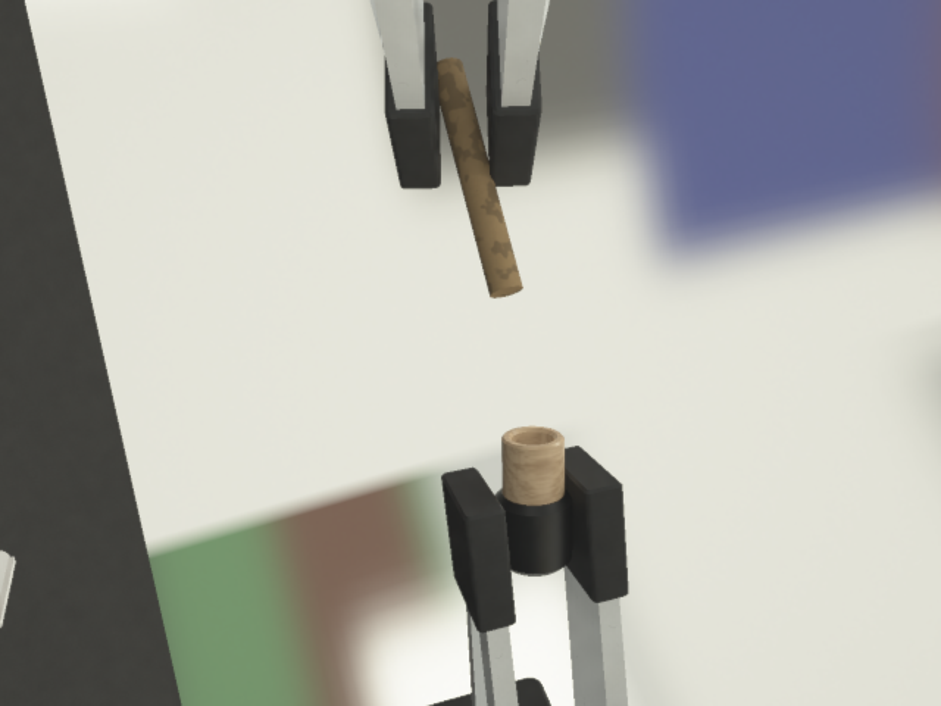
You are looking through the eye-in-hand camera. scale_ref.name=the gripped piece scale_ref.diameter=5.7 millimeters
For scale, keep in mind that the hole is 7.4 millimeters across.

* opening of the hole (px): (532, 436)
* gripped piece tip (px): (506, 292)
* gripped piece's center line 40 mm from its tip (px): (449, 76)
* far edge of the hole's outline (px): (532, 428)
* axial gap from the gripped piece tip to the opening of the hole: 25.7 mm
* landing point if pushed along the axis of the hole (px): (508, 439)
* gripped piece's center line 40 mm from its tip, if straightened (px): (502, 29)
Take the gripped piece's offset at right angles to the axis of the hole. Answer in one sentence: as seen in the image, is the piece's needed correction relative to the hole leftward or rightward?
Its needed correction is rightward.
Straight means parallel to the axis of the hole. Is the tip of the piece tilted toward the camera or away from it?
toward
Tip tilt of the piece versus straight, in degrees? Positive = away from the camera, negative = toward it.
-23°
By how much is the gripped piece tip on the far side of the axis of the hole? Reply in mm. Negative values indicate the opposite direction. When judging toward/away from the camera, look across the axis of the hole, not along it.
-1.6
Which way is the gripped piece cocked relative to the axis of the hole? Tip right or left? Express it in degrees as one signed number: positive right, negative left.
14
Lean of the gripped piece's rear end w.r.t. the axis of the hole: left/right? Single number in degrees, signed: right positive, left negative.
-14
